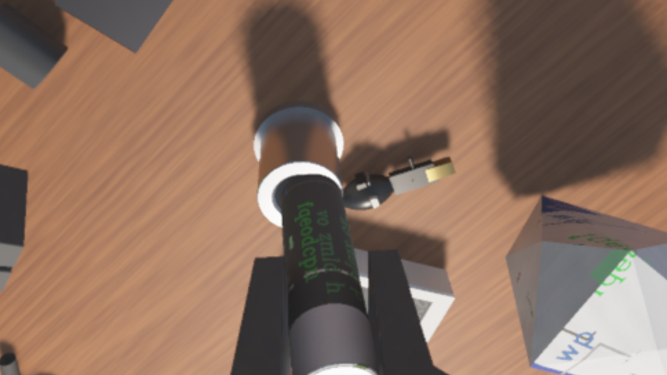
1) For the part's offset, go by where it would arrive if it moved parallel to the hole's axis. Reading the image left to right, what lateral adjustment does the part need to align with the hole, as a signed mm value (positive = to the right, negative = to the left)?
-2.7 mm
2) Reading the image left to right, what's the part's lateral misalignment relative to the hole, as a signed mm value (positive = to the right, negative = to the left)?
+2.7 mm
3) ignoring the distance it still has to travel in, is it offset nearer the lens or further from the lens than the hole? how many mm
nearer the lens, 23.1 mm
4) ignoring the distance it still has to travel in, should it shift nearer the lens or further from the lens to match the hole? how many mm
further from the lens, 23.1 mm
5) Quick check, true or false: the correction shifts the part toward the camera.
False
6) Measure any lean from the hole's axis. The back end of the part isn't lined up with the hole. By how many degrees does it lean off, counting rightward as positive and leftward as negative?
+3°
